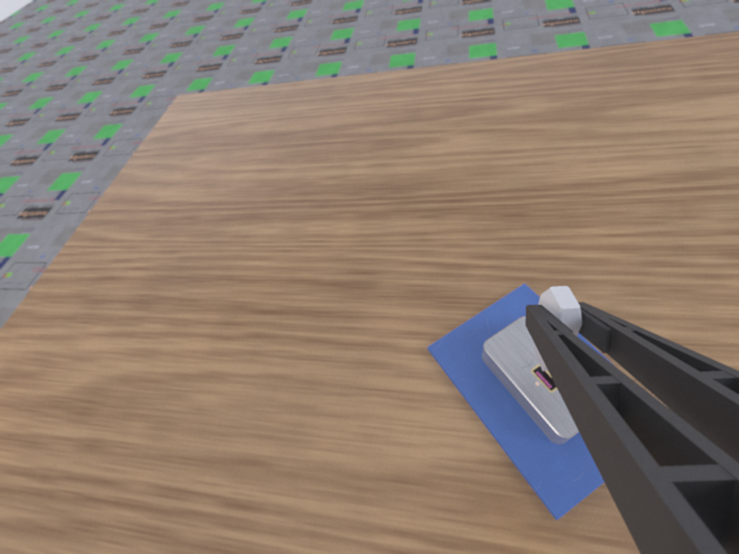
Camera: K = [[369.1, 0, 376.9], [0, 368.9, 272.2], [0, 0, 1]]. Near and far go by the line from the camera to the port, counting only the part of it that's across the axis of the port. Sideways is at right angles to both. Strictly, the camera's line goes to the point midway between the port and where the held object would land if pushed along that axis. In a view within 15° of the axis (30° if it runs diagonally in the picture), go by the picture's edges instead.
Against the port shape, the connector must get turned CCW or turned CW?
CCW
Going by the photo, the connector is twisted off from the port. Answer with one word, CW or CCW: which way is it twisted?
CW
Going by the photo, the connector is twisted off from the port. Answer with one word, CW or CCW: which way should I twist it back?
CCW
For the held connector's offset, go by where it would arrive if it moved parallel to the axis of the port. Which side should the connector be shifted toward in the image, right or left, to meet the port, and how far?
Right, 4.5 mm
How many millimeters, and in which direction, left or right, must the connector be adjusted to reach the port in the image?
4.5 mm, right
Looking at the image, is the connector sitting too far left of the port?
Yes
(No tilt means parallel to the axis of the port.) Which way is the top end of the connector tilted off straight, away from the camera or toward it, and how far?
Away from the camera, 15.2 degrees
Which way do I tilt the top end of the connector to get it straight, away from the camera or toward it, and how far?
Toward the camera, 15.2 degrees
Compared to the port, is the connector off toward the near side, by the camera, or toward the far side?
Toward the near side, 5.0 mm.
